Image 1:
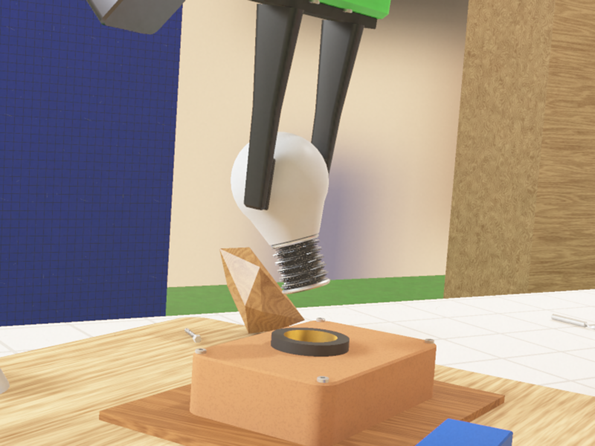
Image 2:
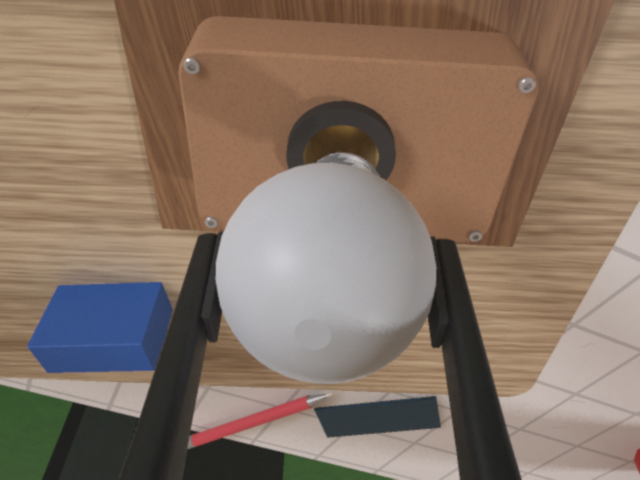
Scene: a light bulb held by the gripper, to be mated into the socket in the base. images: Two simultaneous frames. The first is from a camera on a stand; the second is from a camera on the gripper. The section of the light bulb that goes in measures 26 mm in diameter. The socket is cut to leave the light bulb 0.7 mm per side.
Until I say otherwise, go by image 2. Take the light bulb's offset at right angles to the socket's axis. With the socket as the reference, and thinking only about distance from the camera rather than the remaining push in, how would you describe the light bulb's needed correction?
Further from the camera
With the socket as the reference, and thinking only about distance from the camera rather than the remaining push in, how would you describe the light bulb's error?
Closer to the camera than the target
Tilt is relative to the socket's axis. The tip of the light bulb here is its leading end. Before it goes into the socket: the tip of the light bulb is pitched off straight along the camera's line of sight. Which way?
Away from the lens
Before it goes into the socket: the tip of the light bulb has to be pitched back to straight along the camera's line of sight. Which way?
Toward the lens
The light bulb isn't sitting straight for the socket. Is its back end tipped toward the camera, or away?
Toward
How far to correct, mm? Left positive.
0.6 mm
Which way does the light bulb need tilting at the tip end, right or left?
Left
